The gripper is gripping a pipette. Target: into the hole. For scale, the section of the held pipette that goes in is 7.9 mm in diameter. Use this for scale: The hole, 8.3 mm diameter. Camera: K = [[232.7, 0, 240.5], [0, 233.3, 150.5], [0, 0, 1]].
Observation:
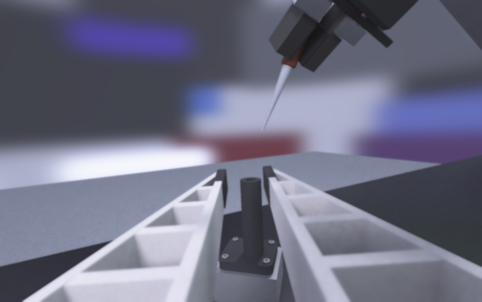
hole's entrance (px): (250, 179)
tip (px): (262, 130)
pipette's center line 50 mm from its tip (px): (285, 71)
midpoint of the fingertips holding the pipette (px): (291, 56)
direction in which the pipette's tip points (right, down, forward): [-0.35, 0.90, 0.25]
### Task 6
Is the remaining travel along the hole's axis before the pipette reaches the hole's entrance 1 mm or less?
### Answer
no
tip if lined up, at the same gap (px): (248, 130)
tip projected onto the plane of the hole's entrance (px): (264, 179)
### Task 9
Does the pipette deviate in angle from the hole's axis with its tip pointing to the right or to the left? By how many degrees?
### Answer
left, 23.4°
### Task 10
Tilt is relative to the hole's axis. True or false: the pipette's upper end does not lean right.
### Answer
false
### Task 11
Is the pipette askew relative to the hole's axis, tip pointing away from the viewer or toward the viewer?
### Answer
away
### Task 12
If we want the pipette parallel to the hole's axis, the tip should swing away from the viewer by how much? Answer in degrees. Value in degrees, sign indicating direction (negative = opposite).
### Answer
-7.9
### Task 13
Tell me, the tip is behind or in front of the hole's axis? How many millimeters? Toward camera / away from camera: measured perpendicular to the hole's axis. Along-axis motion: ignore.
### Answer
Can't tell exactly from this view: probably between 10 mm in front and 5 mm behind. A closer look or another angle would help.
